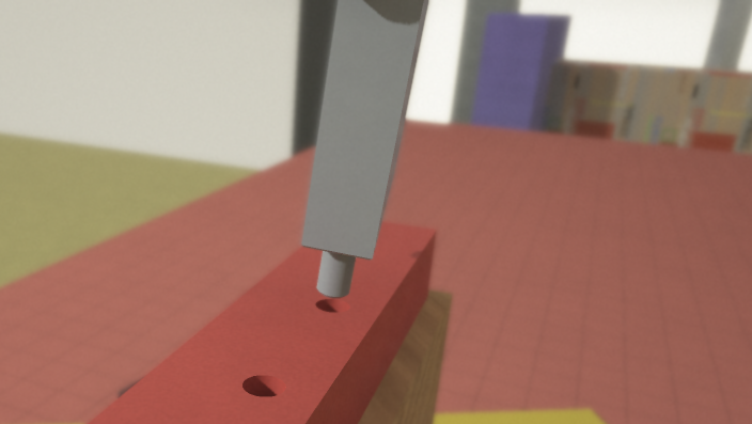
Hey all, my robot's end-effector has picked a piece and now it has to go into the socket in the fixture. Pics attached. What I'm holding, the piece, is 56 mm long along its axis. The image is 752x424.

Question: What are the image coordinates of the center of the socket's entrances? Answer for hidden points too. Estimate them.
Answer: [302, 340]
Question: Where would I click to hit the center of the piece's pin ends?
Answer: [345, 256]
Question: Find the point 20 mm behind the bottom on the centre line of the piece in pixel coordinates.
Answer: [364, 149]
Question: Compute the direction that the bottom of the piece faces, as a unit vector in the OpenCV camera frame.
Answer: [-0.11, 0.89, 0.45]
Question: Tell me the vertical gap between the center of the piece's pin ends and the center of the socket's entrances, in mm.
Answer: 7.4 mm
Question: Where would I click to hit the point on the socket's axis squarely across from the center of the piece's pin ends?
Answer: [305, 298]
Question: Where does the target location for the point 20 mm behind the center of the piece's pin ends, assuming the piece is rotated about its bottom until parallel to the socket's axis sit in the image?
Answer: [355, 146]
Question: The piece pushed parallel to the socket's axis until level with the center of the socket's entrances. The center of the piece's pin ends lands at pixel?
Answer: [342, 293]
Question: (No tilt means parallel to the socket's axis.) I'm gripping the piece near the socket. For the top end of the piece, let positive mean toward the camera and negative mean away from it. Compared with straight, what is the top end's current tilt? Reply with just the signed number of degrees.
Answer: 4
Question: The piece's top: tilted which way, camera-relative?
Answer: Toward the camera.
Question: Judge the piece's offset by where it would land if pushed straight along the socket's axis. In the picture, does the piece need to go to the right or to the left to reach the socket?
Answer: It needs to go to the left.
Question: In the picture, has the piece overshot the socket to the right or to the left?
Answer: It has overshot to the right.
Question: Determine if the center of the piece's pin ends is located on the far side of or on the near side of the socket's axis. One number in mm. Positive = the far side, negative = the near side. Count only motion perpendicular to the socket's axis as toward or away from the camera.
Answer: 21.3
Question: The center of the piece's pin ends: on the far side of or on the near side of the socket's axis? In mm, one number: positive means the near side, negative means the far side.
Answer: -21.3
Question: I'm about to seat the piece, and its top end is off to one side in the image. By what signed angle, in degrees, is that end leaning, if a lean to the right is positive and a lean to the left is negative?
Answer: 5°
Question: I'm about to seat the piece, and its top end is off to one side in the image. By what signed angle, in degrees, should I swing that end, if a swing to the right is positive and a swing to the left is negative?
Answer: -5°
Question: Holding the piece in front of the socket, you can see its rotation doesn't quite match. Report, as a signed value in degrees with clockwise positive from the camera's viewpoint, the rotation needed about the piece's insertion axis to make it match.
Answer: +9 degrees
